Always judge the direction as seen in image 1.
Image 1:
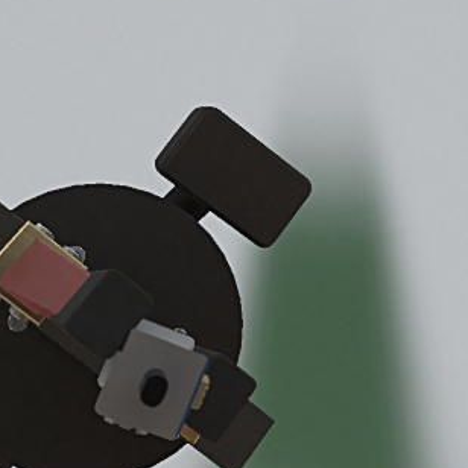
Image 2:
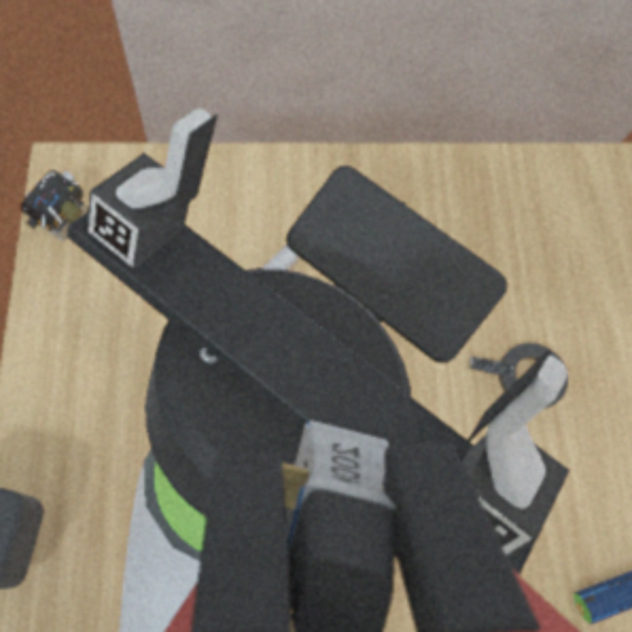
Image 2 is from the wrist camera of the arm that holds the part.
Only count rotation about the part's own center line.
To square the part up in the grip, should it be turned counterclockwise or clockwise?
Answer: Clockwise

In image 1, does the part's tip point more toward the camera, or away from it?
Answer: Toward

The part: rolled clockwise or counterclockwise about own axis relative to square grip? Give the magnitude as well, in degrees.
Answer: Counterclockwise, 17 deg
